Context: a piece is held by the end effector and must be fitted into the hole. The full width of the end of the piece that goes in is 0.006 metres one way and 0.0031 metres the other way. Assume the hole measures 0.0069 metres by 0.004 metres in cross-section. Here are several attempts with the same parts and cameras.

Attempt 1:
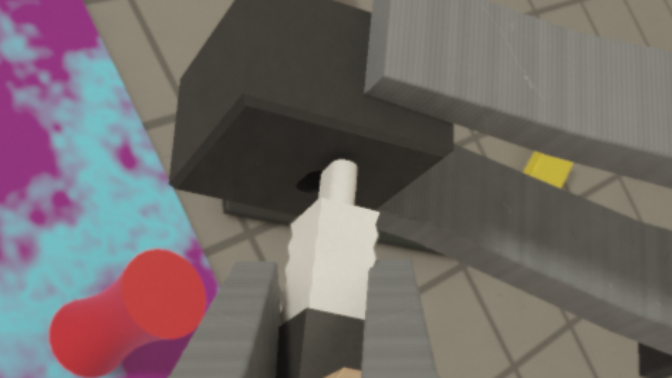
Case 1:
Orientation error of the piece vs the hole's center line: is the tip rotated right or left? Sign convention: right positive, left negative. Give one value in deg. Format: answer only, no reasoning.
3

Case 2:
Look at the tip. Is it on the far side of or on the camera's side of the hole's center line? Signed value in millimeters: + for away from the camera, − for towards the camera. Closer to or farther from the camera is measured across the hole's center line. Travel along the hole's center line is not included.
-6

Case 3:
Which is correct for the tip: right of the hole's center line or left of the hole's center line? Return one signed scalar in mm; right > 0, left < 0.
3

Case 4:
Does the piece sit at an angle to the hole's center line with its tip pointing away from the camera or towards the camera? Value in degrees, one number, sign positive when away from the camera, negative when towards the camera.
-1

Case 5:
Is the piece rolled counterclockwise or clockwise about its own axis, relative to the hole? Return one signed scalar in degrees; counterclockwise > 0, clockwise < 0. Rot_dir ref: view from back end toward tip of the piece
3

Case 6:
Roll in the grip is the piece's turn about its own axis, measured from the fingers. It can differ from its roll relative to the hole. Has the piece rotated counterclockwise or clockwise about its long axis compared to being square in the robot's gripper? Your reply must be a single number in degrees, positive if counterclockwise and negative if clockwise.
-26

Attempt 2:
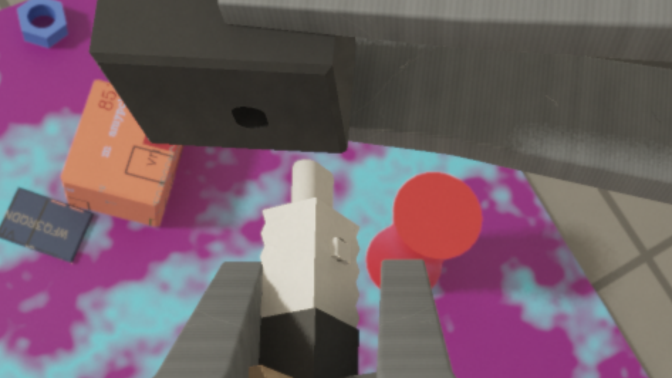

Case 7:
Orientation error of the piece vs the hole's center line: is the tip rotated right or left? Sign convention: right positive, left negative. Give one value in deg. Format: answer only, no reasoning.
-3

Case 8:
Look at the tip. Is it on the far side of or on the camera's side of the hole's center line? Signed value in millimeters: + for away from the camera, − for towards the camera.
-2

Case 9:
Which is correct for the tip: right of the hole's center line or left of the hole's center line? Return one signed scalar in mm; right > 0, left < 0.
8

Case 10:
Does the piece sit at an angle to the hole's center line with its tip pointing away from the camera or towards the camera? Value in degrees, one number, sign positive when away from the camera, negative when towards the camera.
7

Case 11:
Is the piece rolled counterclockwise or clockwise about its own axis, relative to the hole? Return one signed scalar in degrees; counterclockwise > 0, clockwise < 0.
28

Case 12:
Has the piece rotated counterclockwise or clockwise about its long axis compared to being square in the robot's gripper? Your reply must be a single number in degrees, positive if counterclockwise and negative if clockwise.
28

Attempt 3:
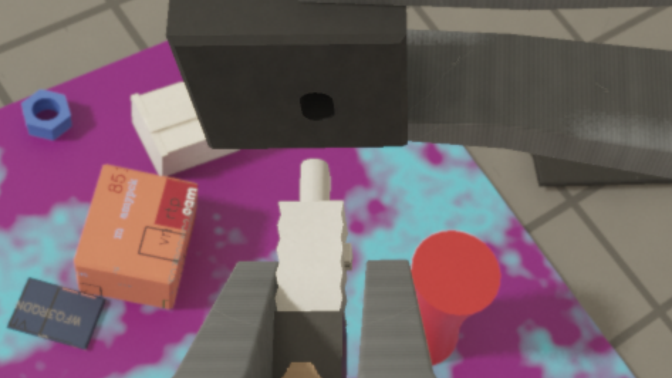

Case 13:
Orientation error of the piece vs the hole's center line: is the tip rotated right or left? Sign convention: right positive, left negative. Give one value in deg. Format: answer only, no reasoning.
0

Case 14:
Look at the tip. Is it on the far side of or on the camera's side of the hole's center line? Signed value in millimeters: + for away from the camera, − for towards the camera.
0

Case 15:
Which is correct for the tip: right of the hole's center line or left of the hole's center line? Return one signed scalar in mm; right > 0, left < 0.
0

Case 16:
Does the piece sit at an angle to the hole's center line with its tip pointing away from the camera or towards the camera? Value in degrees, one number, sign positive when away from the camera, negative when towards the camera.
0

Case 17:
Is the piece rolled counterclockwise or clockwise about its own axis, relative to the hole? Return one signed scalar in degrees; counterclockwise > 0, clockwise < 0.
0

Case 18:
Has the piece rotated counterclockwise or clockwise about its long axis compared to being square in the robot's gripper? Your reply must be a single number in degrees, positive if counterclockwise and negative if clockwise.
0

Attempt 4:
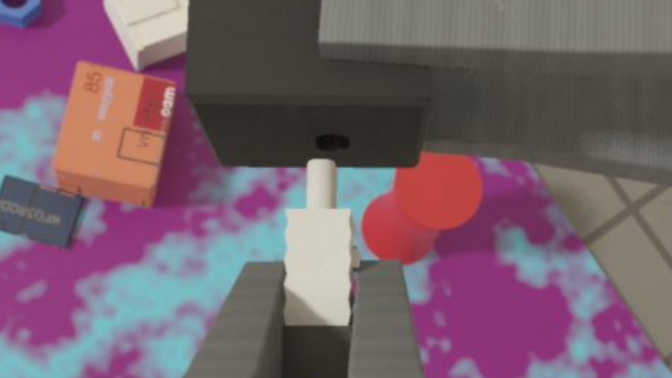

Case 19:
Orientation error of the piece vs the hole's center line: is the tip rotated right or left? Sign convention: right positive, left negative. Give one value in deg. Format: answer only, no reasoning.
0

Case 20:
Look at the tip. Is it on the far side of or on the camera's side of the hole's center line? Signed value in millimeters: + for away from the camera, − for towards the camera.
-4

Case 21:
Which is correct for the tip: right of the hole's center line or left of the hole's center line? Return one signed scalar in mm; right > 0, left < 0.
-1

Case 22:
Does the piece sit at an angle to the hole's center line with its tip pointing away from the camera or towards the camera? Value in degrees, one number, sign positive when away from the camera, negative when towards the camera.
0

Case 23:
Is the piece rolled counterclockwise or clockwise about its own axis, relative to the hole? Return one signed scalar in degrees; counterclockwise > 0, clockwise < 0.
2

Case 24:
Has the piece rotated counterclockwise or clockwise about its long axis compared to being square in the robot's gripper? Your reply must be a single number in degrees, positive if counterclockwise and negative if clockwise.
0

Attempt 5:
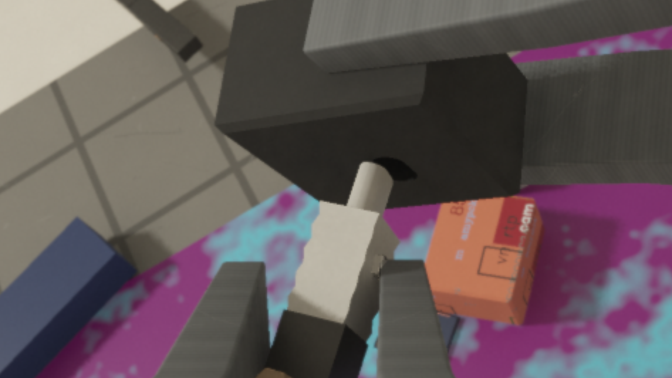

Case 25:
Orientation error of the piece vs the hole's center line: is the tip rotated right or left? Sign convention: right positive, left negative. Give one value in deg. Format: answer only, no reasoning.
11

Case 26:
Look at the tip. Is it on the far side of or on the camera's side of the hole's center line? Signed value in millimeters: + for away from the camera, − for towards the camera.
0

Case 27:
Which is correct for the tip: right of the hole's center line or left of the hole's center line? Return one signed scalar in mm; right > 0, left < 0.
-2

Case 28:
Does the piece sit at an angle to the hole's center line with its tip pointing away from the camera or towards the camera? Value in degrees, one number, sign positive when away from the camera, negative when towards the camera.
-5

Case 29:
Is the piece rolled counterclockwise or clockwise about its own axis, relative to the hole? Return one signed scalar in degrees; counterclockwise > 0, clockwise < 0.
-14

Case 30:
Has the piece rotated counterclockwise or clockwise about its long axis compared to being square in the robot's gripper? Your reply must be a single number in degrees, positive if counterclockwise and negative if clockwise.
14

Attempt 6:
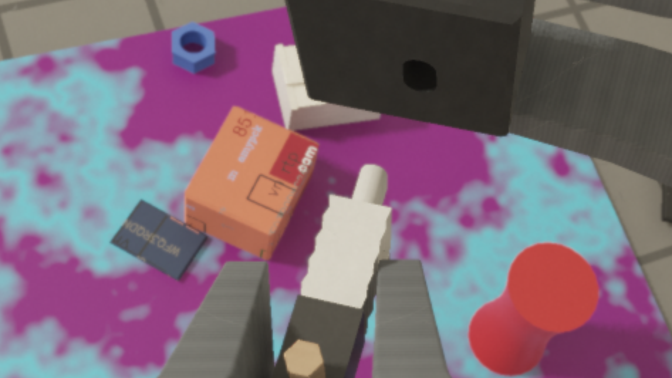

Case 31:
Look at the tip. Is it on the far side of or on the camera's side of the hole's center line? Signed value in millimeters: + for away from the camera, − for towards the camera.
8

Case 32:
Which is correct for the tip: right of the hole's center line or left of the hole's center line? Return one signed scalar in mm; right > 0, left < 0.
-2

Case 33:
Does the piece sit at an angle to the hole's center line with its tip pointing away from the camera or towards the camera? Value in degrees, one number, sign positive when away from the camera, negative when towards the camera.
6

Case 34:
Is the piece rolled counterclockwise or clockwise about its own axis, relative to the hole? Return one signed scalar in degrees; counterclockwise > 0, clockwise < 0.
-2

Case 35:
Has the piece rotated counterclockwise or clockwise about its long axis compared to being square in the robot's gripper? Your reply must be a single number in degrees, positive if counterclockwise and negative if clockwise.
-2
